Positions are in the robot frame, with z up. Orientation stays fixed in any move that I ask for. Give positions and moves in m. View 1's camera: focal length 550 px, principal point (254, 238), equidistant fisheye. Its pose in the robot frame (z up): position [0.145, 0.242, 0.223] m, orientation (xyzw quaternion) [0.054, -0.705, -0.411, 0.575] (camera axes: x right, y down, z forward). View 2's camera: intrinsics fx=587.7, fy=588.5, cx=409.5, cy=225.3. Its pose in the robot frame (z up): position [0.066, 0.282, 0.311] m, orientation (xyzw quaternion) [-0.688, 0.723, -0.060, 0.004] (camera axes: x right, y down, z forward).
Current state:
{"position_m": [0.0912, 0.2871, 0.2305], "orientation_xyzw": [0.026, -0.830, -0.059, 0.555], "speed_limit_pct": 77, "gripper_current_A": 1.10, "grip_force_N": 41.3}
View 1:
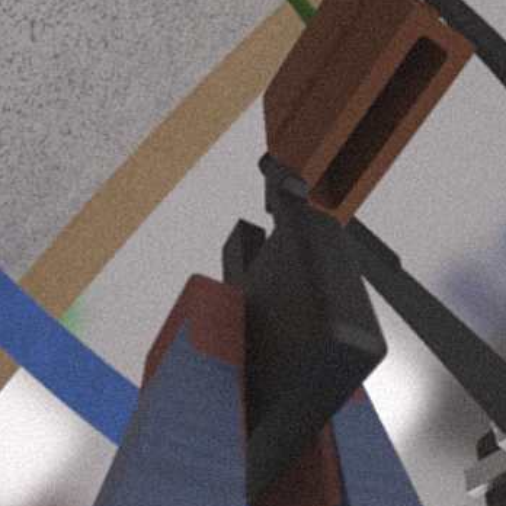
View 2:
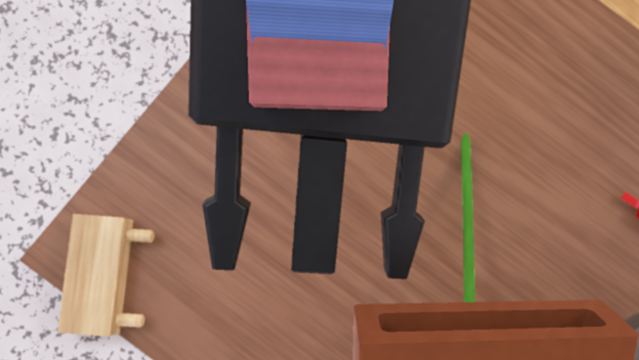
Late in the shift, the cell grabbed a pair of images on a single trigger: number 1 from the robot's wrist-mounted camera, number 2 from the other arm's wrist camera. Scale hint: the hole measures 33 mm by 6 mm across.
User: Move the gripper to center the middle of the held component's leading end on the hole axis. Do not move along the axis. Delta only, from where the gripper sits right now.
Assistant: [-0.0047, -0.0262, 0.0067]
